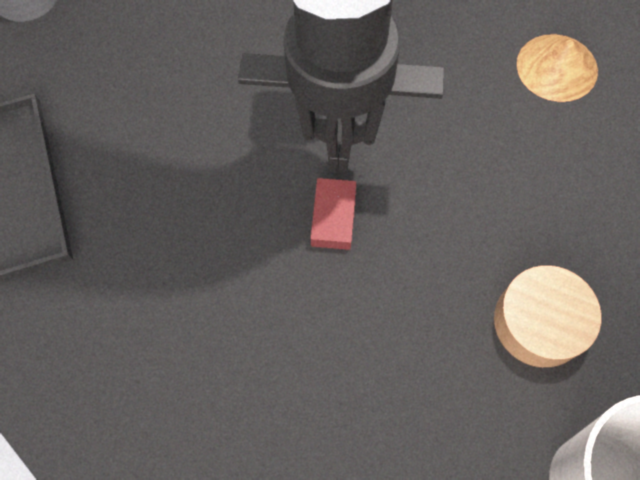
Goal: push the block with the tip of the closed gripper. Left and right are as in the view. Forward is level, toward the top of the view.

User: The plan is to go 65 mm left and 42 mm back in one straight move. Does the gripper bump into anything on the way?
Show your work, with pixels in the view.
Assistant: Path of the gripper's tip: (338, 163) to (256, 212)
Height above the table: 8 mm to 8 mm
After 18 mm, a finger hits the block at (317, 182).
Answer: Yes
